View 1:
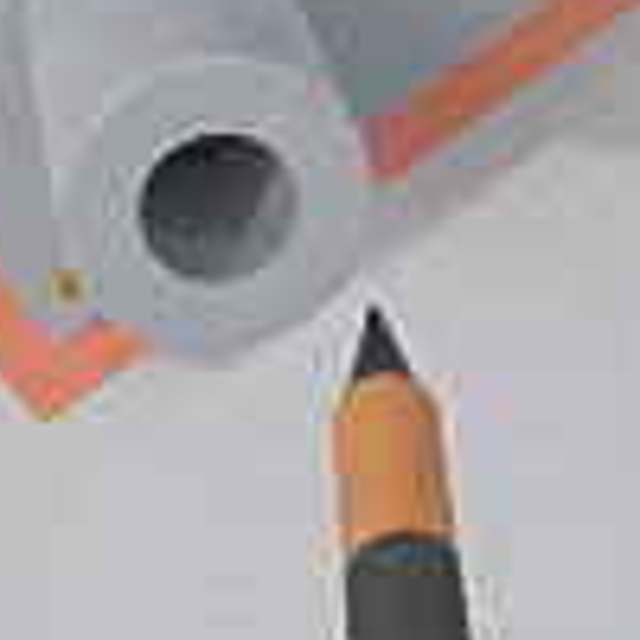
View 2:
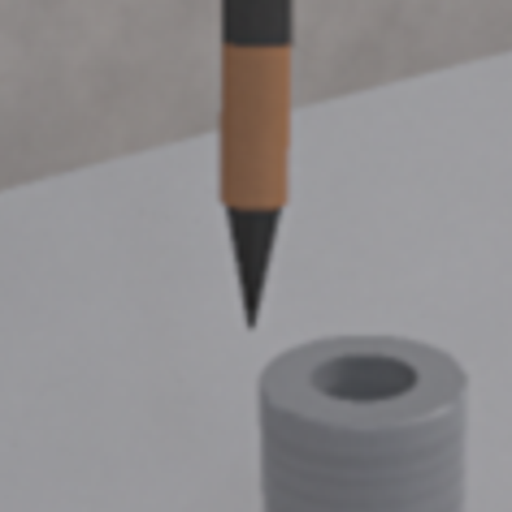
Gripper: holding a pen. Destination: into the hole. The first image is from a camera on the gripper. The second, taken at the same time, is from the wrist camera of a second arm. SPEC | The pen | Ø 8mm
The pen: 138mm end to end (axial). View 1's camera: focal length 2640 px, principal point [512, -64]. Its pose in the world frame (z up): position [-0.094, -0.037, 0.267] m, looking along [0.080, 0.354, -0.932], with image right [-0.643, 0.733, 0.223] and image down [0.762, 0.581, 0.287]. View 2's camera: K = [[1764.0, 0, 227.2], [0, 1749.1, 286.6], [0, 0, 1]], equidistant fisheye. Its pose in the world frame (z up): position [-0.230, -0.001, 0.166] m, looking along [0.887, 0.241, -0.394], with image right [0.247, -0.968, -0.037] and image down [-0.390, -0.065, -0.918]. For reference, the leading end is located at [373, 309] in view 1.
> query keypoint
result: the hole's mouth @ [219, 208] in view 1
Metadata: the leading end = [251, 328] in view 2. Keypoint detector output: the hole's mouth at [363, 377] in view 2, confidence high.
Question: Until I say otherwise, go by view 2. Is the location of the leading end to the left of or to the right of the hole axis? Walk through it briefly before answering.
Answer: Leading end at [251, 328], hole at [363, 377]
Gap along the axis ≈ 6.4 mm
Pushed straight in, it lands at [253, 376]
Its miss has a component of 110.6 px left
Scale that way ≈ 8.44 px/mm
Offset = 110.6 / 8.44 = 13.1 mm
Answer: Left
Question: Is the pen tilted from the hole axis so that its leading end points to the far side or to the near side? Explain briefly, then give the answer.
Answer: If it were straight, the pen would be seen about 65° from end-on
It's seen about 75° from end-on
Its tail end leans 75 - 65 = 10° to the far side, so its leading end points to the near side
Answer: Near side
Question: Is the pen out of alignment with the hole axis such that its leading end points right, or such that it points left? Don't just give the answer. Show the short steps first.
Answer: Leading end at [251, 328]
30 mm back along its center line: [255, 75]
If it were straight, that would be at [242, 84]
The difference has a component of 12.2 px right
At about 8.9 px/mm, that's 12.2 / 8.9 = 1.4 mm
Its tail end leans asin(1.4 / 30) = 3° that way, so its leading end points left
Answer: Left
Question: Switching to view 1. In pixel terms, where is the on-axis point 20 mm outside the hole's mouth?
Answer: [252, 315]
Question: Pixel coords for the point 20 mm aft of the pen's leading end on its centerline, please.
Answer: [389, 458]
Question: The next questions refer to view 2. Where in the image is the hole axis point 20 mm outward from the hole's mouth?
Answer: [362, 220]
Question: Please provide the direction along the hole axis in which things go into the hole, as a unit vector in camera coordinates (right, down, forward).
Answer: [0.04, 0.92, 0.39]
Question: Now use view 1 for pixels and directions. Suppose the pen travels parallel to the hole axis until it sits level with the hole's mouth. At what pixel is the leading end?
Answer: [359, 276]
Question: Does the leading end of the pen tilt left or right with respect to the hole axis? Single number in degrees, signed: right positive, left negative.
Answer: +8
